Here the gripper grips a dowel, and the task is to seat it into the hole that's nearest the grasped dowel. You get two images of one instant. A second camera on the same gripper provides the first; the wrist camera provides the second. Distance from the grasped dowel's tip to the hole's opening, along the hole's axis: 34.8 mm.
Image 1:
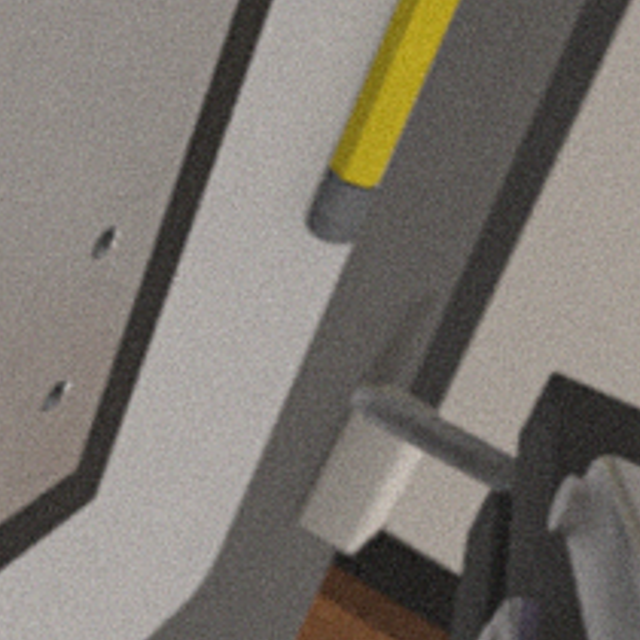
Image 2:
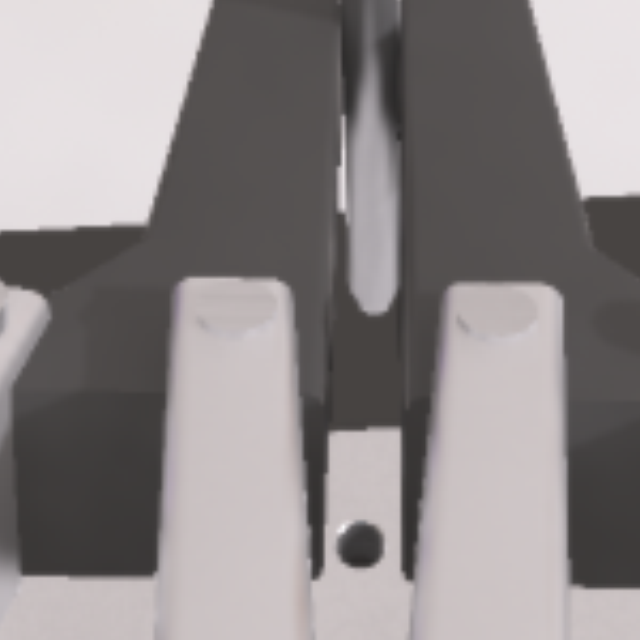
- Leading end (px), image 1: [356, 394]
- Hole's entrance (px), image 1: [105, 242]
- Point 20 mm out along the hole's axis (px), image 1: [247, 326]
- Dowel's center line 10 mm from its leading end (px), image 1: [432, 435]
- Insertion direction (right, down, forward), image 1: [-0.87, -0.48, 0.14]
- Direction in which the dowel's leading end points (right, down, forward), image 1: [-0.89, -0.45, 0.11]
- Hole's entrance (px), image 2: [360, 544]
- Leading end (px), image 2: [374, 300]
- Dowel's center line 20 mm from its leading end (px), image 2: [371, 131]
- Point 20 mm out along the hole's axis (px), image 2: [361, 416]
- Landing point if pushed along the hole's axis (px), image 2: [370, 534]
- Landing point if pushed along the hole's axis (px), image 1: [108, 248]
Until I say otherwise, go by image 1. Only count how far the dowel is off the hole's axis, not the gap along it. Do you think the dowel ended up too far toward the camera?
No
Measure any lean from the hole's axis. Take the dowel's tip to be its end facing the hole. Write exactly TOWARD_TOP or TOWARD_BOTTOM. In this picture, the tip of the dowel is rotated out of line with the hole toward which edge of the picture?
TOWARD_BOTTOM
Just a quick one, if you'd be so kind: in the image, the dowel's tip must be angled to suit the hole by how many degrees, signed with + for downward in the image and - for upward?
-2°
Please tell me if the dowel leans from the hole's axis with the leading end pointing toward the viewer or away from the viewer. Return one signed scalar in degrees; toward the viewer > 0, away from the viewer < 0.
1
